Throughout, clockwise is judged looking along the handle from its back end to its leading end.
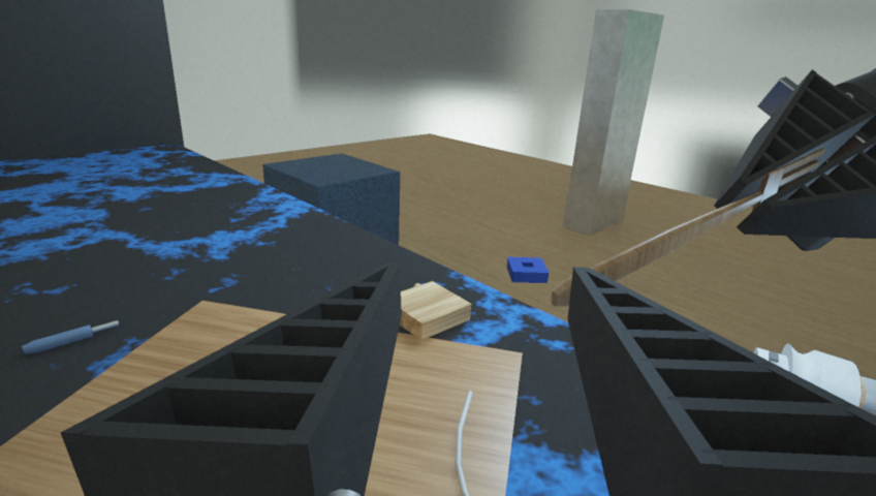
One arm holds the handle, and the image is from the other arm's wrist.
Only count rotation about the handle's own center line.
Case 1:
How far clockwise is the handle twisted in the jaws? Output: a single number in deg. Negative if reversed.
23
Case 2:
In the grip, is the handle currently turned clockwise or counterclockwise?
clockwise
